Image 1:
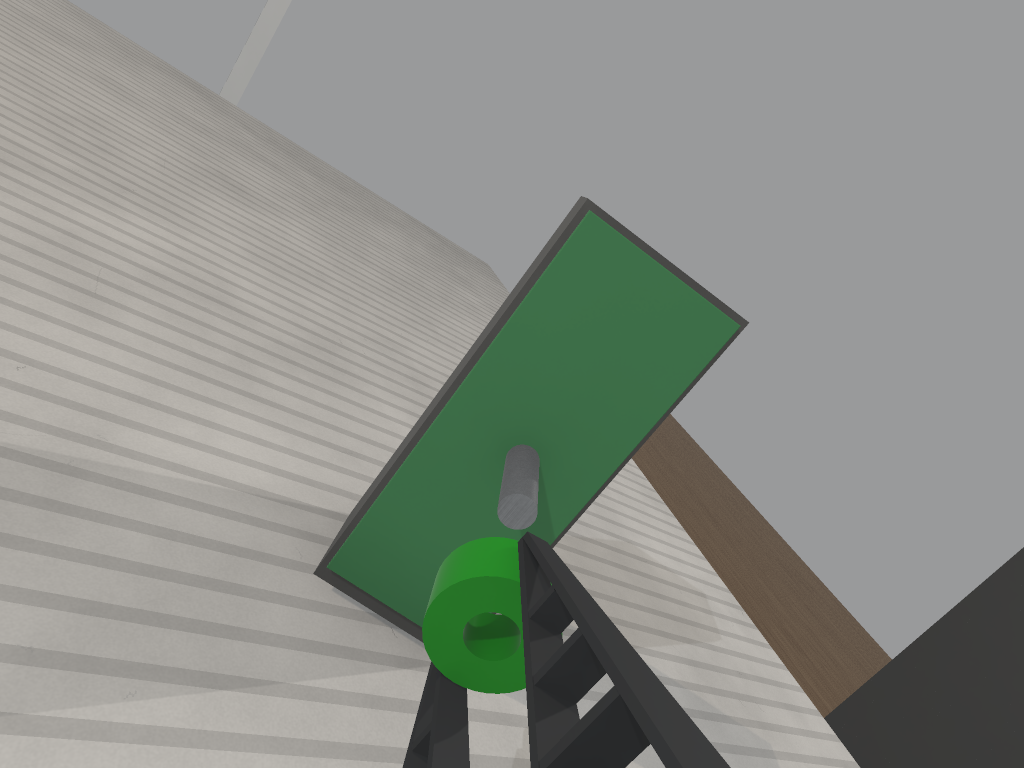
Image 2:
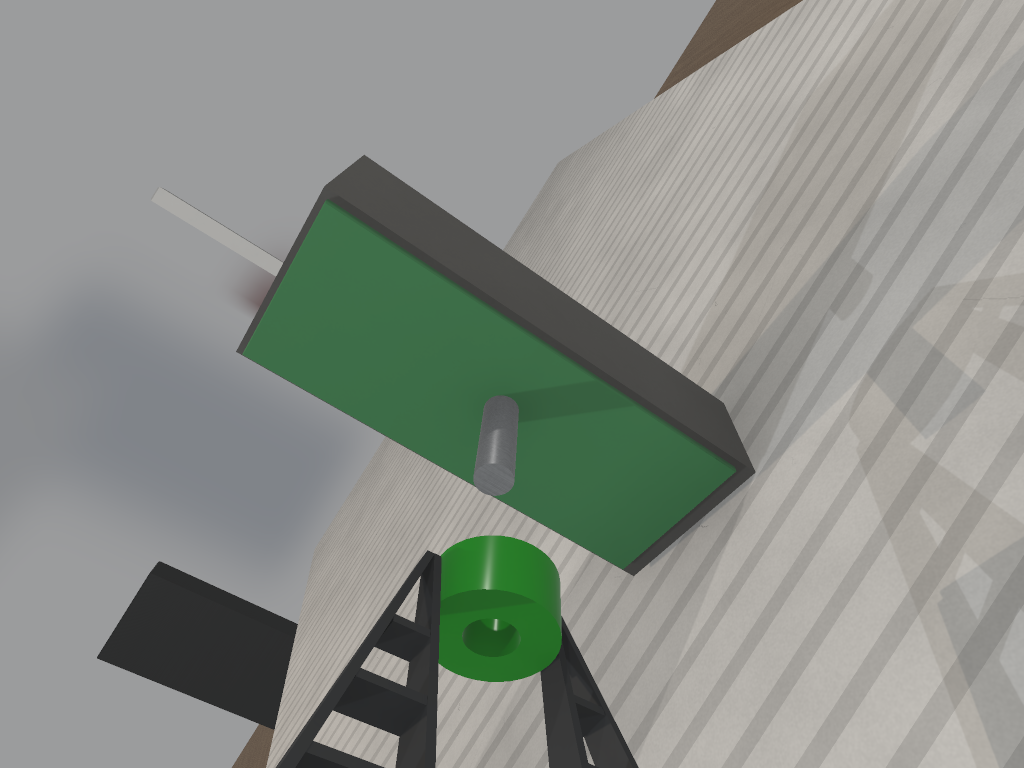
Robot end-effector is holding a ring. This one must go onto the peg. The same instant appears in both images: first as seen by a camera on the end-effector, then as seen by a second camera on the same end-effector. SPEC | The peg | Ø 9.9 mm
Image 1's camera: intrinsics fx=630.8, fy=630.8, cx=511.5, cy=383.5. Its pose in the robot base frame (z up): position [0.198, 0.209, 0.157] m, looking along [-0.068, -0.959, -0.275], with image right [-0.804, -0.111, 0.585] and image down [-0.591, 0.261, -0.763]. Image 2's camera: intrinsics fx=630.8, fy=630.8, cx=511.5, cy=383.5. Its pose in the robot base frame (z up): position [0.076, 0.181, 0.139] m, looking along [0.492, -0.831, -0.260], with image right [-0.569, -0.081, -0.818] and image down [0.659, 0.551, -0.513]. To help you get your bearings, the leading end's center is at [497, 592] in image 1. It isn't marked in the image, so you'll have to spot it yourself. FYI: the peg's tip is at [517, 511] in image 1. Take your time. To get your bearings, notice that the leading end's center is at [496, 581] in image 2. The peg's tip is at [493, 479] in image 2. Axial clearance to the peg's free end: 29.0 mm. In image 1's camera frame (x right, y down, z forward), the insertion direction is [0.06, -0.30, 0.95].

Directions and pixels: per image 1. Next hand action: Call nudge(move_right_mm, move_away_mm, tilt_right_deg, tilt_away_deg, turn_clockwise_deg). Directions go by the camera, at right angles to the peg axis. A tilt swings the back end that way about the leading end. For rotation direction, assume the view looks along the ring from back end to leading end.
nudge(2.2, -2.6, 0, 0, 0)
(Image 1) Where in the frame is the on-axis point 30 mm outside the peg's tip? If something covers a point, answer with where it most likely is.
[509, 585]
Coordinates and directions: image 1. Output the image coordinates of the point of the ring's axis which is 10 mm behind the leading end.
[493, 624]
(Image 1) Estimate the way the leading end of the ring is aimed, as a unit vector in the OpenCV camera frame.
[0.06, -0.30, 0.95]
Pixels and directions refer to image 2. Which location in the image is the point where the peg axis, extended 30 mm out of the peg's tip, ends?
[483, 576]
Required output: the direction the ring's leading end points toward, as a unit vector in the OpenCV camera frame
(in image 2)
[0.04, -0.51, 0.86]
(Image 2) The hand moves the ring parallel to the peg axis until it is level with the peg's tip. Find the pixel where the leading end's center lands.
[503, 488]
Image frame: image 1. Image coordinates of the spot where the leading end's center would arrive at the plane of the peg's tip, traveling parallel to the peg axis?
[507, 520]
